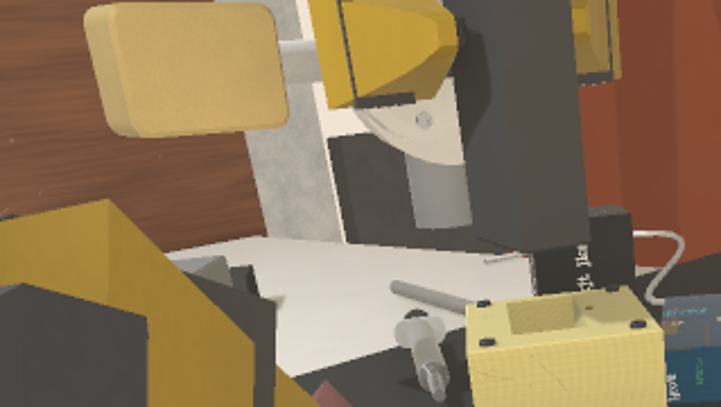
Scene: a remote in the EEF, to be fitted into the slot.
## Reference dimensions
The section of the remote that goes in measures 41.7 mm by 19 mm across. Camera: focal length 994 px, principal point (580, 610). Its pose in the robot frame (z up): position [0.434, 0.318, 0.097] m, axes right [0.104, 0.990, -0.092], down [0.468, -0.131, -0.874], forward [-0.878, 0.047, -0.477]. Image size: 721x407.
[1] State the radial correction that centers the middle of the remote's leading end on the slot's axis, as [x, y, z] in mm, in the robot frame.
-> [3.6, 1.7, 0.0]
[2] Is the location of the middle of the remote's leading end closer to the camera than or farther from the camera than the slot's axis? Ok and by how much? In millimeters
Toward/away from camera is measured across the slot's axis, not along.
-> Hard to tell from this view: somewhere between 3 mm closer and 10 mm farther. A closer look or another angle would help.
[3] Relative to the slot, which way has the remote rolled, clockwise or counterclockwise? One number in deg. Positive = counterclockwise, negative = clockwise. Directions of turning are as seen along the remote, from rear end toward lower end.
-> 17
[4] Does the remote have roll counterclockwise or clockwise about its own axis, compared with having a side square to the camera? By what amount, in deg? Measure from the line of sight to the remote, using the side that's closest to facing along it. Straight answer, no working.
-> counterclockwise, 19°
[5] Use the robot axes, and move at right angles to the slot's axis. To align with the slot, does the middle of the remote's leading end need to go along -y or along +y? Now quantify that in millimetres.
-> +y, 2 mm
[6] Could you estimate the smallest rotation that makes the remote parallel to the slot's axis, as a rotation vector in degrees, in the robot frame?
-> [0, 0, 0]
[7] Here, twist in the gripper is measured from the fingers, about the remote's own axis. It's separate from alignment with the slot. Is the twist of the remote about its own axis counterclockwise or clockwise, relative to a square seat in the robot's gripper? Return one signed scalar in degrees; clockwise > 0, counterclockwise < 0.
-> -8
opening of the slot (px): (544, 314)
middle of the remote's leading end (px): (529, 241)
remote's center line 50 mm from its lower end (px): (506, 31)
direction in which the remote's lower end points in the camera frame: [0.09, 0.87, 0.48]
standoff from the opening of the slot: 19 mm
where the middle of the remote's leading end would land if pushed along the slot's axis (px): (537, 312)
